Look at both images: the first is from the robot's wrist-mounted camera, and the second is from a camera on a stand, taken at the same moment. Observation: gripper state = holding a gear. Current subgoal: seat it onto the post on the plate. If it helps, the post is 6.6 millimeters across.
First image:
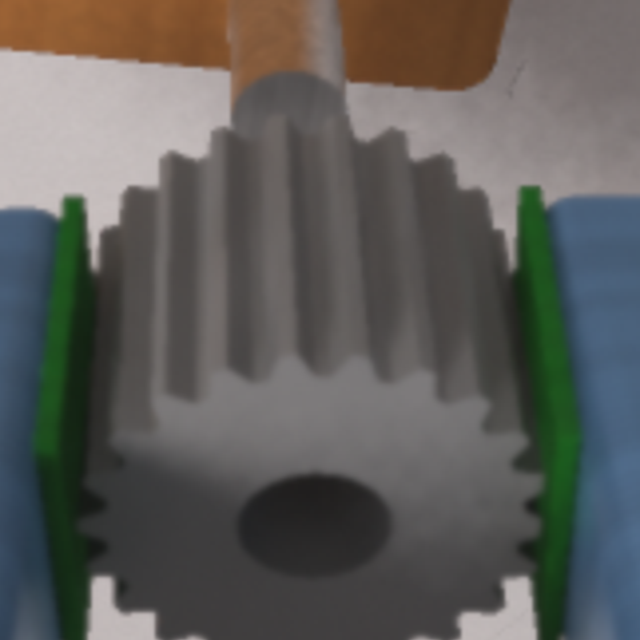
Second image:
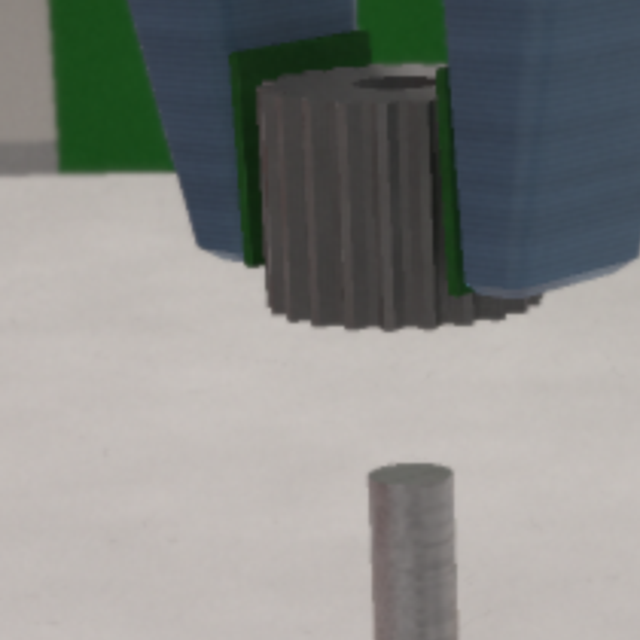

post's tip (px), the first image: (290, 118)
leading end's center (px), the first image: (301, 278)
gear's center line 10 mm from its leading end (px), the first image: (308, 418)
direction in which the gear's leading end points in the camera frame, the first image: [-0.01, -0.61, 0.79]
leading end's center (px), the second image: (405, 301)
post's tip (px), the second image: (410, 473)
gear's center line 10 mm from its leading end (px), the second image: (400, 171)
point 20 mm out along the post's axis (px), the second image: (401, 217)
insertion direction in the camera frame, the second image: [0.02, 0.97, 0.25]
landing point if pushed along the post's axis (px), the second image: (411, 474)
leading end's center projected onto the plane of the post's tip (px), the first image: (292, 117)
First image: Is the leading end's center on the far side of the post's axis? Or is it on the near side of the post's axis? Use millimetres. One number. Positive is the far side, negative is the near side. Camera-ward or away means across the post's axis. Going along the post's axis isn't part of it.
0.0
